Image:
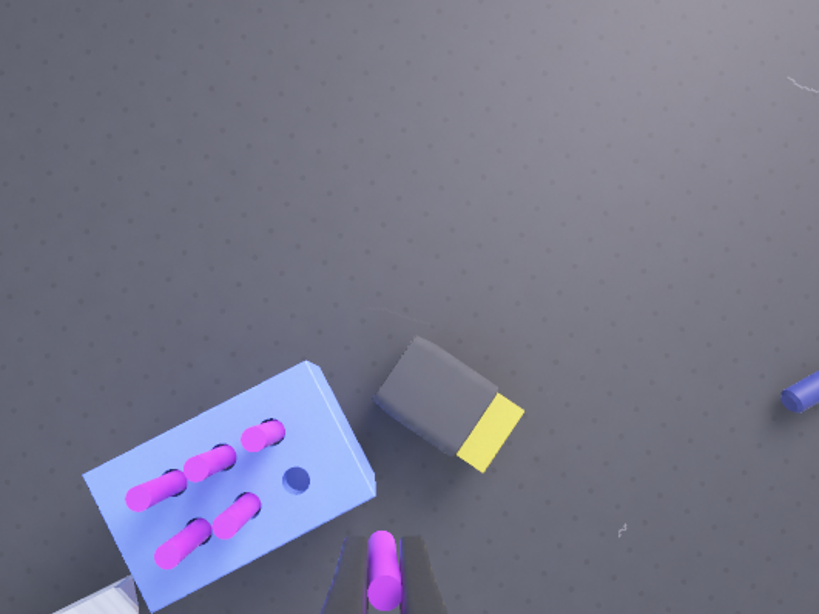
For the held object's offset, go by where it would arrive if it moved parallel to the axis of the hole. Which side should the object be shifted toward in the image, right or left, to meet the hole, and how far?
Left, 19 mm
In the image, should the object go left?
Yes
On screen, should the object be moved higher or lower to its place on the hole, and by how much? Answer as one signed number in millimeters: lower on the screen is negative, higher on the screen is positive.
+8 mm
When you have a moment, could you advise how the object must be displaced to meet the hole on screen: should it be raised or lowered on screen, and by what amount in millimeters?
Raised, 8 mm
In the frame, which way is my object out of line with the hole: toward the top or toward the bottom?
bottom
